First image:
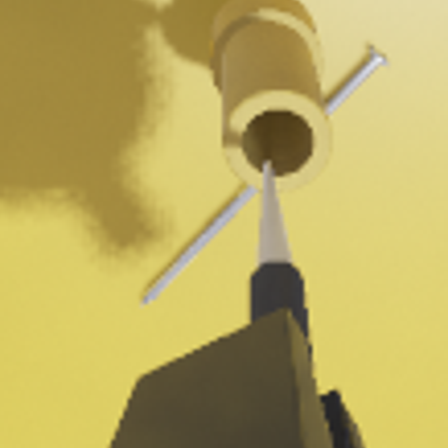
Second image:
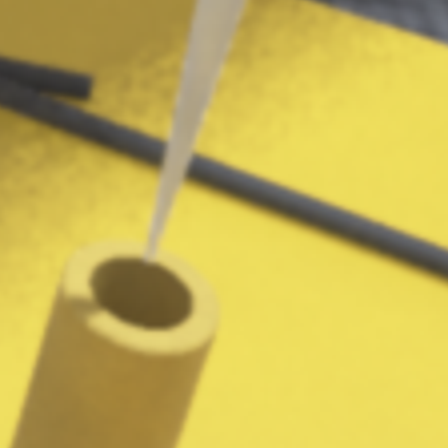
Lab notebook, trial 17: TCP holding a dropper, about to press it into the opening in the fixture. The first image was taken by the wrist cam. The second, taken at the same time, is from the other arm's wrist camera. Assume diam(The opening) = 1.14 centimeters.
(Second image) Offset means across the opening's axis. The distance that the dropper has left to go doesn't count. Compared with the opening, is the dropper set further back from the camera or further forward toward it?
Further forward

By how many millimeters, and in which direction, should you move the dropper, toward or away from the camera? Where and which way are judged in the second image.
2.1 mm away from the camera

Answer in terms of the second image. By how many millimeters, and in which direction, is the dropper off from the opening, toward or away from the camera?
2.1 mm toward the camera

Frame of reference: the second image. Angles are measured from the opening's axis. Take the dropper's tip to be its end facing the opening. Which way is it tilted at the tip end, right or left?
right
